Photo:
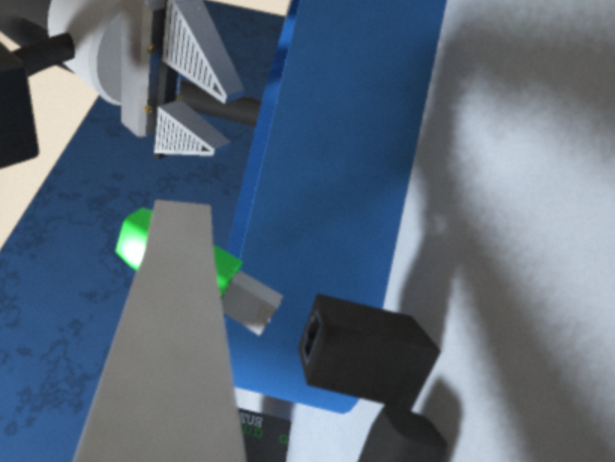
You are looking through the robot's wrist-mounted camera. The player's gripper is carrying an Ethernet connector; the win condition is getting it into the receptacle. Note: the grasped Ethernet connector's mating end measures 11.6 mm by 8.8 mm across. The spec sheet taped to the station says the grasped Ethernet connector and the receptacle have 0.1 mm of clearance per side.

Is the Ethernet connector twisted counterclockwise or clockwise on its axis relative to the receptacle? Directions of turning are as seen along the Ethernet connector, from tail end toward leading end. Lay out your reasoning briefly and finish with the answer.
Across its leading end, its midline runs from (263, 329) to (280, 302)
Matched to the receptacle, that would run from (262, 331) to (281, 300)
So it's rolled about 13° clockwise
Final answer: Clockwise
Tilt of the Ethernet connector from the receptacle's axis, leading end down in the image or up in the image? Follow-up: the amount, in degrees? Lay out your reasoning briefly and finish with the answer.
Leading end at (271, 316)
50 mm back along its center line: (131, 231)
If it were straight, that would be at (105, 275)
The difference has a component of 50.7 px up in the image
At about 3.28 px/mm, that's 50.7 / 3.28 = 15.5 mm
Its tail end leans asin(15.5 / 50) = 18° that way, so its leading end points down in the image
Final answer: Down, 18°
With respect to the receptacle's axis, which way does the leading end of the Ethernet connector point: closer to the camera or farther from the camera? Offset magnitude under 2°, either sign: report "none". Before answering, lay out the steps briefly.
If it were straight, the Ethernet connector would be seen about 80° from end-on
It's seen about 88° from end-on
Its tail end leans 88 - 80 = 8° farther from the camera, so its leading end points closer to the camera
Final answer: Closer
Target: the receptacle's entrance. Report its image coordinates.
(312, 336)
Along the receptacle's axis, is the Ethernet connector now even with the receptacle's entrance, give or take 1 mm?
No
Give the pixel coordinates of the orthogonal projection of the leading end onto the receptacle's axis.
(270, 326)
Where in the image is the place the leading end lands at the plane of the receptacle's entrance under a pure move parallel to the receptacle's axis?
(313, 326)
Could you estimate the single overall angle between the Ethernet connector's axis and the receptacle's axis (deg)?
20°
